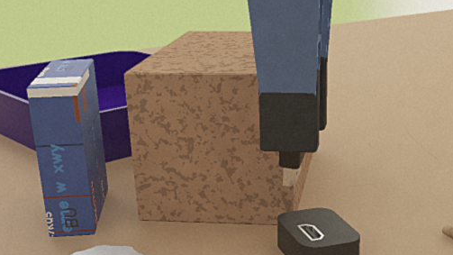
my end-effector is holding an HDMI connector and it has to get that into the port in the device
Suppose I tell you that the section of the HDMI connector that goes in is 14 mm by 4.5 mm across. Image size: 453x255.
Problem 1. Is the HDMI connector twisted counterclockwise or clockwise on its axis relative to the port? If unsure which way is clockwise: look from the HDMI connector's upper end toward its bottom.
clockwise
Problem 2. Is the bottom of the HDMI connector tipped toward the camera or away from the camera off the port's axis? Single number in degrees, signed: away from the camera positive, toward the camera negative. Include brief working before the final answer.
Bottom at (292, 176)
10 mm back along its center line: (293, 155)
If it were straight, that would be at (292, 152)
The difference has a component of 2.2 px toward the camera
At about 0.79 px/mm, that's 2.2 / 0.79 = 2.8 mm
Its upper end leans asin(2.8 / 10) = 16° that way, so its bottom points away from the camera
Final answer: 16
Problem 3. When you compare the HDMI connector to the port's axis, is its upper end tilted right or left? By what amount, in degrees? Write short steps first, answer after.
Bottom at (292, 176)
10 mm back along its center line: (293, 155)
If it were straight, that would be at (292, 152)
The difference has a component of 1.0 px right
At about 2.6 px/mm, that's 1.0 / 2.6 = 0.4 mm
Its upper end leans asin(0.4 / 10) = 2° that way, so its bottom points left
Final answer: right, 2 deg
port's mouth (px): (311, 231)
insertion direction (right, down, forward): [0.02, 0.91, 0.41]
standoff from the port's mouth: 23.4 mm
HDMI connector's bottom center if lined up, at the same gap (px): (311, 176)
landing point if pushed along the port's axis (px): (293, 231)
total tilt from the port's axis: 16 deg
